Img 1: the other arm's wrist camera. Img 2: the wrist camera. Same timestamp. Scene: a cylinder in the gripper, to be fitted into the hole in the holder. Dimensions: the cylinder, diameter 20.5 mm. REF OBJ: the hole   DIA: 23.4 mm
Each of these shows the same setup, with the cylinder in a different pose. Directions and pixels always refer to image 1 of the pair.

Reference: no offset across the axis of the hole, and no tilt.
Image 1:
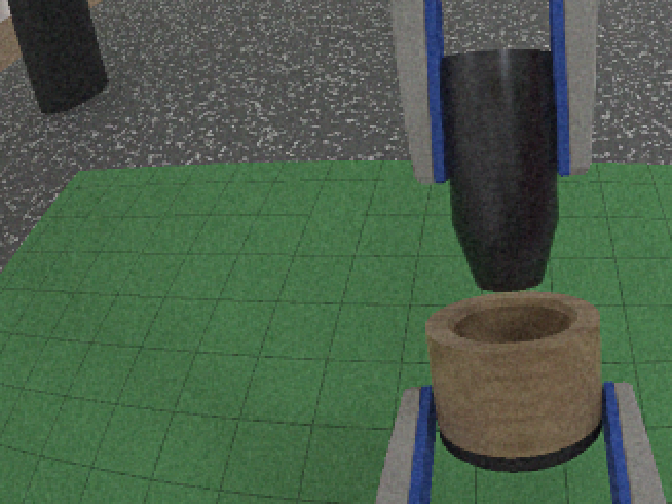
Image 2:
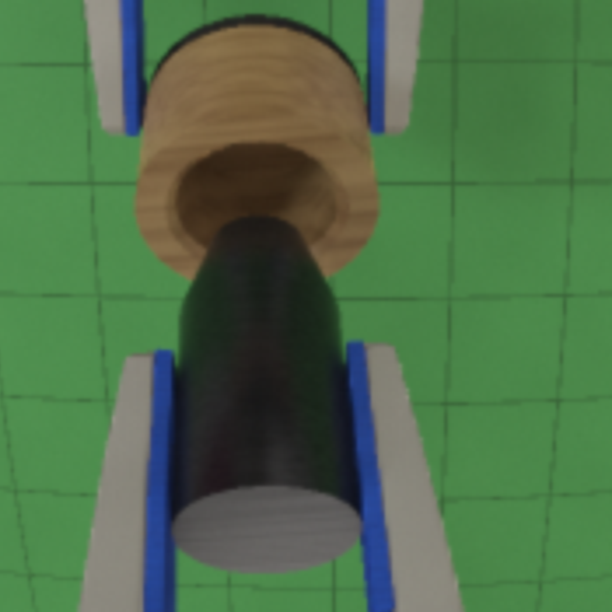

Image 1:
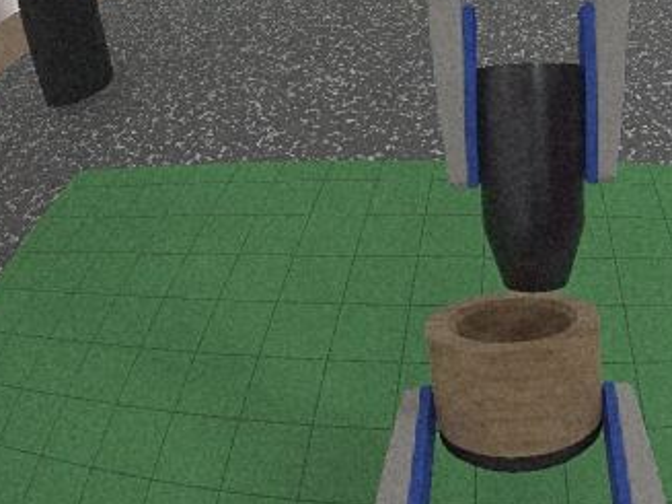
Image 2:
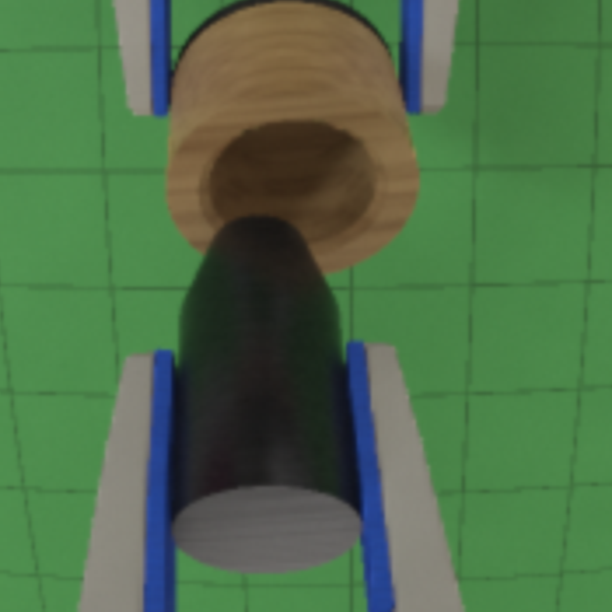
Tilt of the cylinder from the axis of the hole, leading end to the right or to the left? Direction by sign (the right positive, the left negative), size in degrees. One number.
-1
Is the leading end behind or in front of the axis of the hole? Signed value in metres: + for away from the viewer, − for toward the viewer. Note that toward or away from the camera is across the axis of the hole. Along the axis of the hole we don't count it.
0.0051
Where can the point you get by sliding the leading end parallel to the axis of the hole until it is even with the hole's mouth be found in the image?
[537, 307]
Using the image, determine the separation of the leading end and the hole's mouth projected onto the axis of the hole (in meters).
0.0054 m

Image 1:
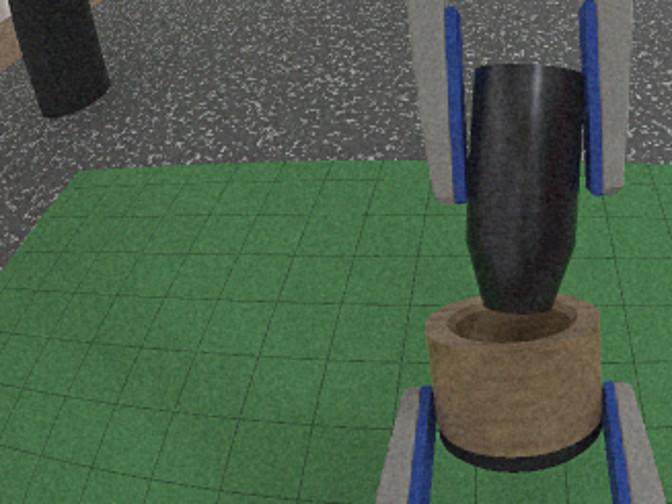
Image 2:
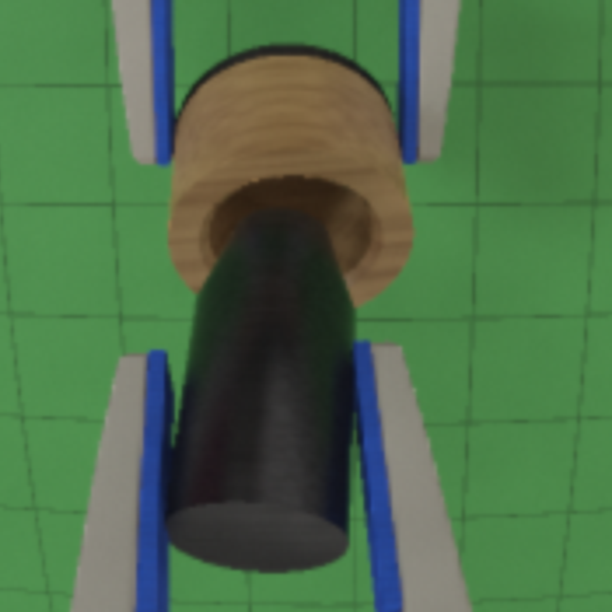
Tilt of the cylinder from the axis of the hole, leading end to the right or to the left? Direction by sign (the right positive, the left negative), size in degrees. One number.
-6
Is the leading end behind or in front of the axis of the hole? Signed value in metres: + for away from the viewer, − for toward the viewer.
-0.0050
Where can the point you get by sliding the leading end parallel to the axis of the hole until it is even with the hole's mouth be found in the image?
[519, 326]
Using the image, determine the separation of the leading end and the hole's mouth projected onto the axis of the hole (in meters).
0.0042 m
